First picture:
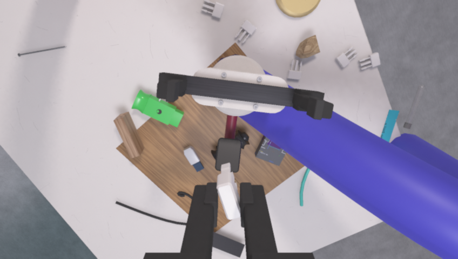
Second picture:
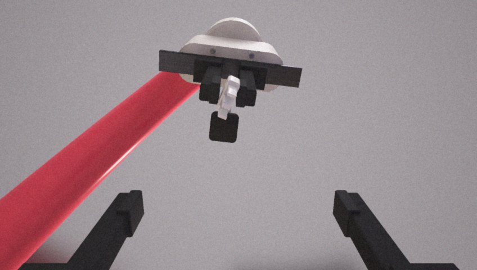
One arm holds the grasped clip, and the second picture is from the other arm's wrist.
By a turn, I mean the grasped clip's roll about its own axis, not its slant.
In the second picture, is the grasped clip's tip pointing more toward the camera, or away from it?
Toward
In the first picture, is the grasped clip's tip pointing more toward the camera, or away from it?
Away
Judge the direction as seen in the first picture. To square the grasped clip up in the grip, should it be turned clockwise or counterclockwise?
Clockwise
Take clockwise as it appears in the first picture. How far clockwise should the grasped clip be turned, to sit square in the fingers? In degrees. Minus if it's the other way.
16.9
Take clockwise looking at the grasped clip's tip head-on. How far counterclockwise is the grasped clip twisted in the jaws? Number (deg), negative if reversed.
-16.9
